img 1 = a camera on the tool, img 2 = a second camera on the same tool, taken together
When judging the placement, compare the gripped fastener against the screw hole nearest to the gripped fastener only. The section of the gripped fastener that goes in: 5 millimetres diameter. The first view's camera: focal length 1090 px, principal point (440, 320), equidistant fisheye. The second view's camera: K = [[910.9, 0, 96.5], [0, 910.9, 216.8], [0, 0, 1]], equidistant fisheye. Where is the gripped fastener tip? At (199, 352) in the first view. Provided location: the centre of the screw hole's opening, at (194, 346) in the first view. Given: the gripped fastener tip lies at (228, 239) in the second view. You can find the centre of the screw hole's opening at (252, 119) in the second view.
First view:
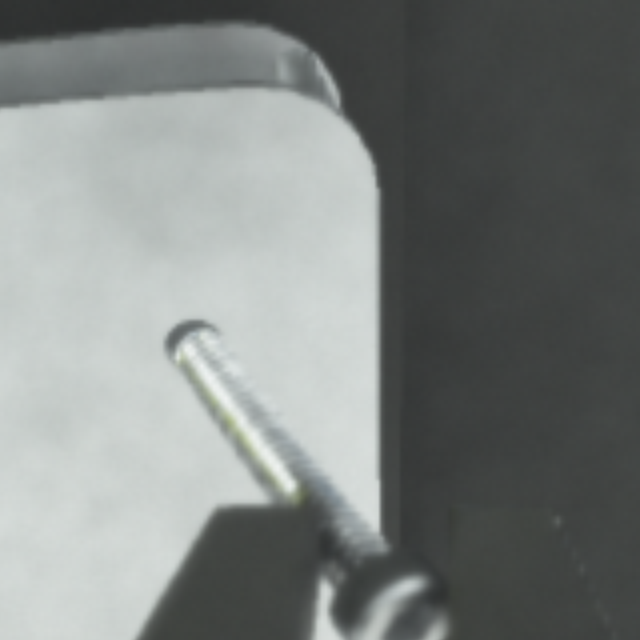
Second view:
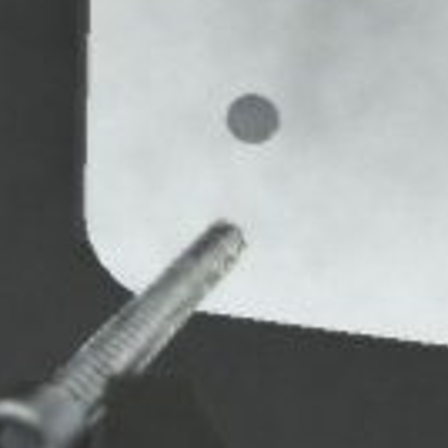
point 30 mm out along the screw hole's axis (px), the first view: (210, 534)
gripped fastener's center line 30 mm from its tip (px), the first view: (352, 557)
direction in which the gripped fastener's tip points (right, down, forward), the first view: [-0.51, -0.44, 0.73]
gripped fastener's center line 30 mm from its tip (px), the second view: (76, 395)
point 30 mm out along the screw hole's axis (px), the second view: (225, 249)
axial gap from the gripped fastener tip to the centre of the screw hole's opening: 15 mm
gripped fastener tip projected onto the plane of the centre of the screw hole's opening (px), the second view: (240, 179)
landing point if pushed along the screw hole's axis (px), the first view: (193, 278)
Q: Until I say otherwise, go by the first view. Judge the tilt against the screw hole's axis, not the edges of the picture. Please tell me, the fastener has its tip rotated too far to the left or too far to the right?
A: Too far to the left.
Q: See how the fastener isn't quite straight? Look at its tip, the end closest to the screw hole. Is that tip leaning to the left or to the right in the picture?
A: Left
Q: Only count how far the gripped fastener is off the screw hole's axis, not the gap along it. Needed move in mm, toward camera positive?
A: -8 mm
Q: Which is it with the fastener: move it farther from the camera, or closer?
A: Move it farther from the camera, 8 mm.
